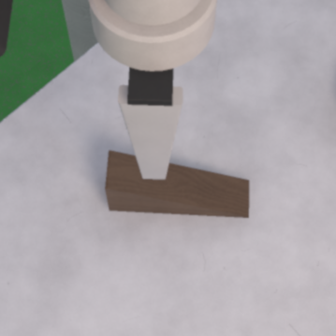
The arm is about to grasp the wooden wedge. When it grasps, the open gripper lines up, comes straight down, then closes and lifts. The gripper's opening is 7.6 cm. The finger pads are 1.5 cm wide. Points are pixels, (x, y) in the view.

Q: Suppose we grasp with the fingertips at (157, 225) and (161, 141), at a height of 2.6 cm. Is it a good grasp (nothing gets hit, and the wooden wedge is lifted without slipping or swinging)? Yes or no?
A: Yes
